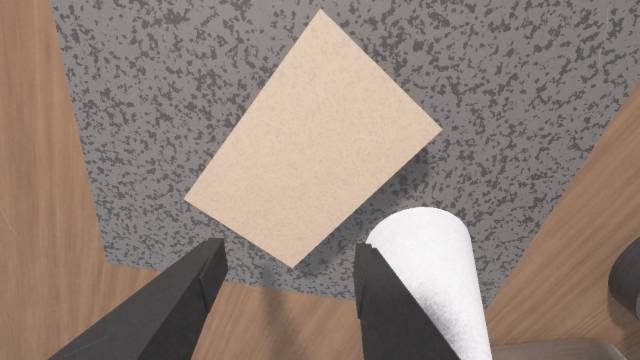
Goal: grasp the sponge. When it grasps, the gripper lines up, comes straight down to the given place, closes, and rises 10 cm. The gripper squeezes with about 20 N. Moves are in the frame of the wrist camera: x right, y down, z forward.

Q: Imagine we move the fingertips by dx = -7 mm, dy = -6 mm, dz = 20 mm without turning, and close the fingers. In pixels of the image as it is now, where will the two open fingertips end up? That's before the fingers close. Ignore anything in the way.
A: (226, 234) and (337, 238)

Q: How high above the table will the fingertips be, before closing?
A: 21 mm

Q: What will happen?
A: It slips out as the fingers close.

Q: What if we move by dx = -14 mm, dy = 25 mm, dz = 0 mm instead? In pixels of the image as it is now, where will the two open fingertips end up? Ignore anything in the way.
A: (197, 305) and (324, 311)

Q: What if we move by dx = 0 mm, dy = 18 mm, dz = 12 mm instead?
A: (234, 283) and (351, 288)
